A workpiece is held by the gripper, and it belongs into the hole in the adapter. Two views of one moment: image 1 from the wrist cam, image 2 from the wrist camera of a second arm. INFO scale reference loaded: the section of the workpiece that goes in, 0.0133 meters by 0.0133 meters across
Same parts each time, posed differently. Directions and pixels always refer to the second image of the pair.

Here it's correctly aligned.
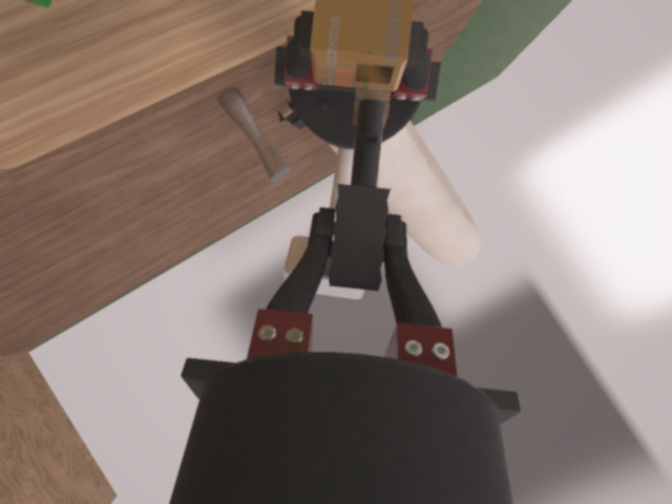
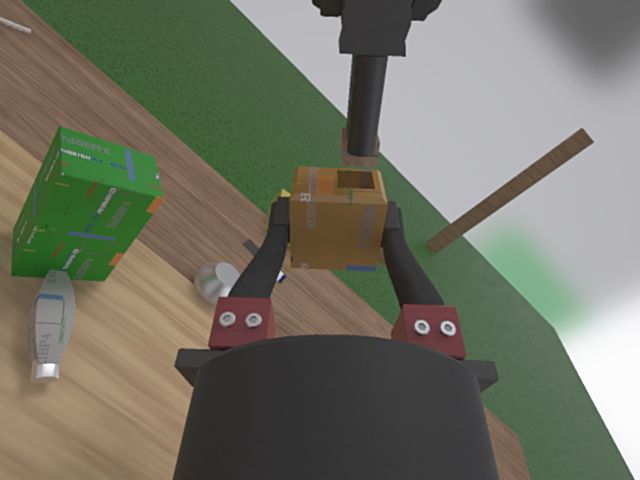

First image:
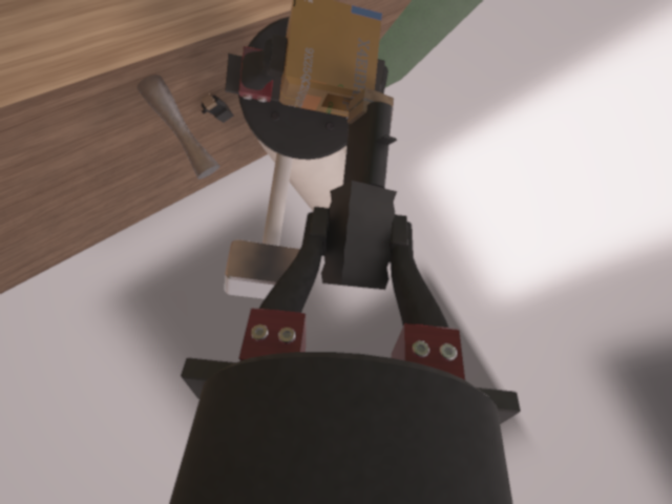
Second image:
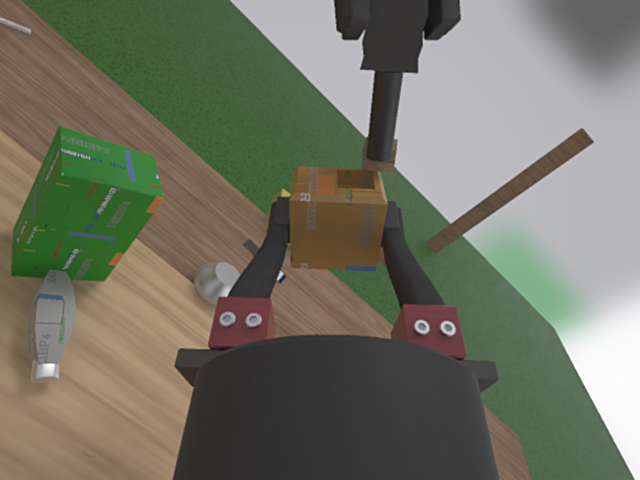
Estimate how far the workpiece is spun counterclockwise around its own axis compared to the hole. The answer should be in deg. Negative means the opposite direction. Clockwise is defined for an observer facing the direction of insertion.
-11
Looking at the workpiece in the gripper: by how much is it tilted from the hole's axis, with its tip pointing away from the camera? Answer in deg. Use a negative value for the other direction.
-3
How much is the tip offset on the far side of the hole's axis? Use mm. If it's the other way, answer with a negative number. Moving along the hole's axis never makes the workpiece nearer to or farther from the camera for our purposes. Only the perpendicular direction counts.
13.2
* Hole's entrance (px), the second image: (355, 179)
